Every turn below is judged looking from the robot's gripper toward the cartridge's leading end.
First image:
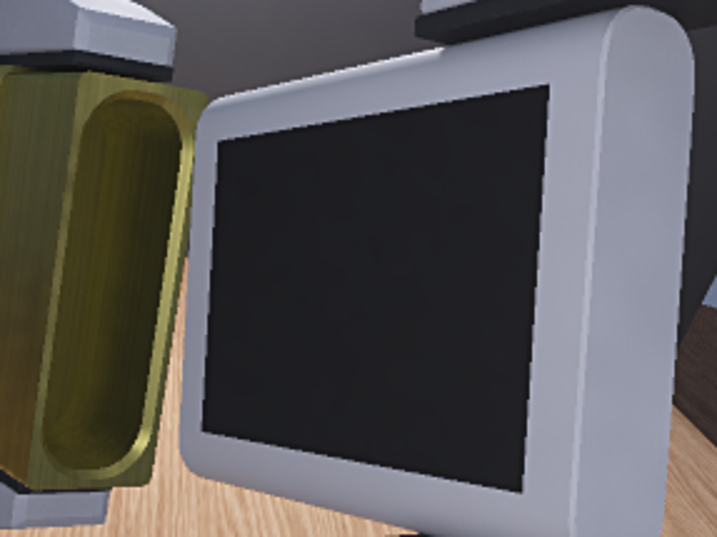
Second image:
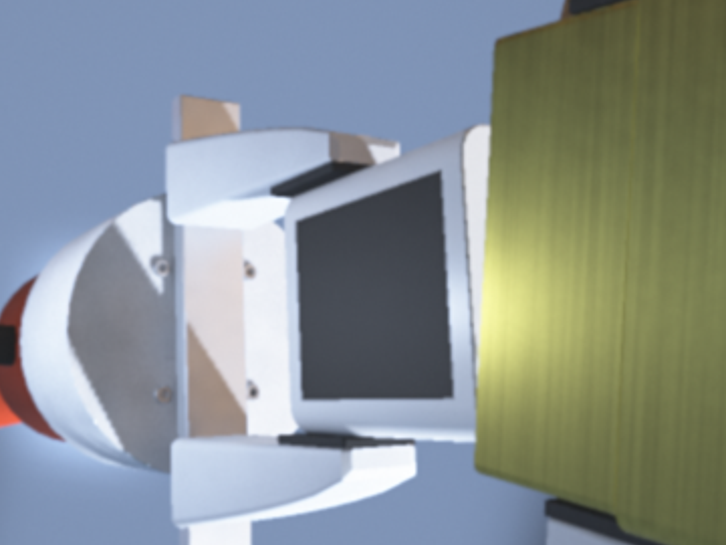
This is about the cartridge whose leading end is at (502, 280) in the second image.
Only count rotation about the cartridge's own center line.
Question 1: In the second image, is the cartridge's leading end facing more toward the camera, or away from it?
toward

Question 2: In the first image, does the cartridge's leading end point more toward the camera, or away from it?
away

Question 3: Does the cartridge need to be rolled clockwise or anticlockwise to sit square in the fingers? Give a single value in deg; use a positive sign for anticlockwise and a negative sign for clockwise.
0
